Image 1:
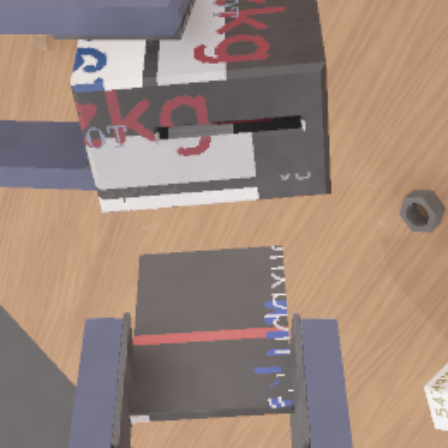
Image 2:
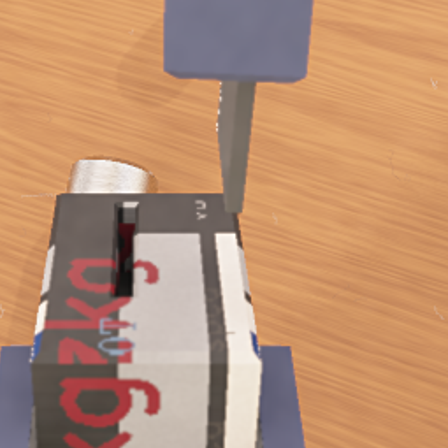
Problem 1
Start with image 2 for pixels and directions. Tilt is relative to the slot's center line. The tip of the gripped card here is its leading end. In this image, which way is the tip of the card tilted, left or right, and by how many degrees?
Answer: Left, 2.4 degrees
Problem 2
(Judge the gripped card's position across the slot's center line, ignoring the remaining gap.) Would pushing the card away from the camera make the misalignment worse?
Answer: No
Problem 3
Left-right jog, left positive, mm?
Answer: 14.1 mm
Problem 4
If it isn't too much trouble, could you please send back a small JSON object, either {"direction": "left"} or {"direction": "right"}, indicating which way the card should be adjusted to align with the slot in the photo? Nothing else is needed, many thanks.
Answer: {"direction": "left"}
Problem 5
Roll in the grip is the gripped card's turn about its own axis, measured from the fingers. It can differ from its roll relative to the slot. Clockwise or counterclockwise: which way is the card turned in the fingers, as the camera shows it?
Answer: counterclockwise
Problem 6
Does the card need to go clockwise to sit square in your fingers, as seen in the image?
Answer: Yes
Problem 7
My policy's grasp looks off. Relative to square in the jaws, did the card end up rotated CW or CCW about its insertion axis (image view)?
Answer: CCW
